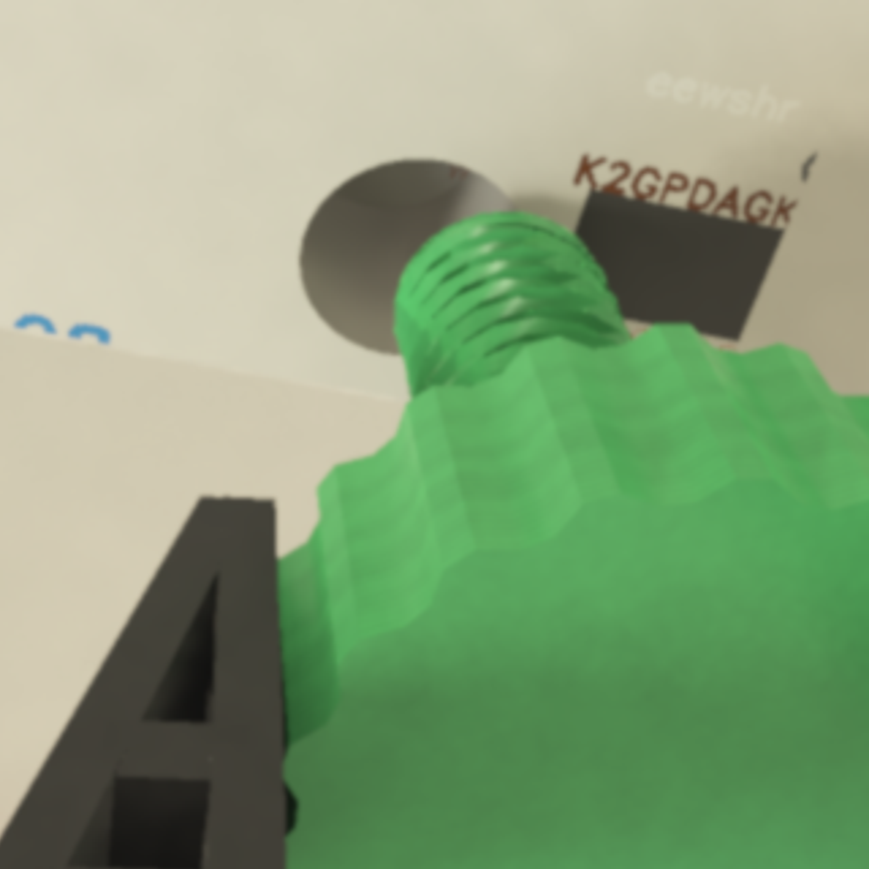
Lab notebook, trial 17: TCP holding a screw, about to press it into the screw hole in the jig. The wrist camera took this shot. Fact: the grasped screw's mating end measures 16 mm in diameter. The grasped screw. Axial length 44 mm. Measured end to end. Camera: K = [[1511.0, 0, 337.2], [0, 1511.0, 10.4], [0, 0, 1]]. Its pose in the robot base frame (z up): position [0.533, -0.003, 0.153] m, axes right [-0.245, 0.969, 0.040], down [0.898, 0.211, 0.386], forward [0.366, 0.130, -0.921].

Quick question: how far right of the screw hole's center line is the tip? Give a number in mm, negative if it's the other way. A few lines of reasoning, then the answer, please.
Tip at (496,299), screw hole at (414,260)
Gap along the axis ≈ 2.9 mm
Pushed straight in, it lands at (491,278)
Its miss has a component of 72.4 px right
Scale that way ≈ 13.2 px/mm
Offset = 72.4 / 13.2 = 5.5 mm
Answer: +5.5
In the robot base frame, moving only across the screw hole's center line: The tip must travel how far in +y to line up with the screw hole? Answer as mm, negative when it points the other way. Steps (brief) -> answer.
Move right ≈ -5.5 mm, along [-0.43, 0.90, 0.00]
Move away from the camera ≈ -2.9 mm, along [0.90, 0.43, 0.00]
y: -5.5 × 0.9 + -2.9 × 0.43 = -6.2 mm
Answer: -6.2
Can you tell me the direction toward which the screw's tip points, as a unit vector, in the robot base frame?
[0.03, -0.05, -1.00]
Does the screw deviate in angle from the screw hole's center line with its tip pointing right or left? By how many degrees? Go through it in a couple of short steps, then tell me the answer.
Tip at (496,299)
30 mm back along its center line: (599,591)
If it were straight, that would be at (570,600)
The difference has a component of 30.8 px right
At about 17.89 px/mm, that's 30.8 / 17.89 = 1.7 mm
Its back end leans asin(1.7 / 30) = 3° that way, so its tip points left
Answer: 3° left
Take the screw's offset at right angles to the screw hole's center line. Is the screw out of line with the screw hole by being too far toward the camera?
No
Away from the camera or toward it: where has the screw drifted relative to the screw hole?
Away from it
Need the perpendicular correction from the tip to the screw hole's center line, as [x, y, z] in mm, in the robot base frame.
[-0.2, -6.2, 0.0]
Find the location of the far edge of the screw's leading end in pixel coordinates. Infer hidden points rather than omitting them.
(512,378)
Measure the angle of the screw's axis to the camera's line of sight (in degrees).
34
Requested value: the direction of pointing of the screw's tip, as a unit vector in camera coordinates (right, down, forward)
[-0.09, -0.37, 0.92]
